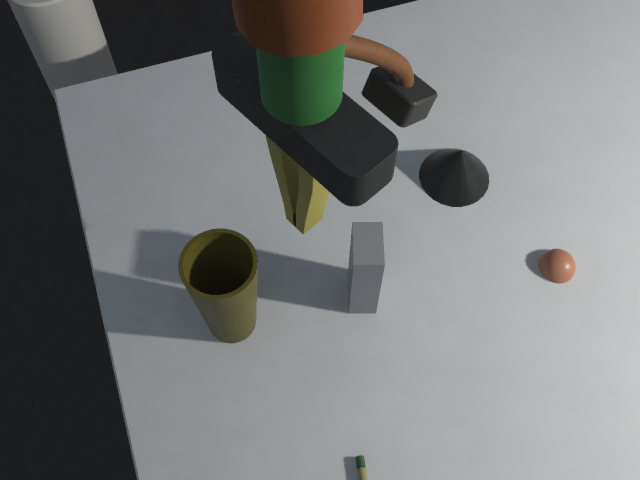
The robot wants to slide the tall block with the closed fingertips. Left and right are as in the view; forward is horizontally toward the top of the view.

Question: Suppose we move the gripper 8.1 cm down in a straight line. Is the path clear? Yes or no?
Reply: Yes
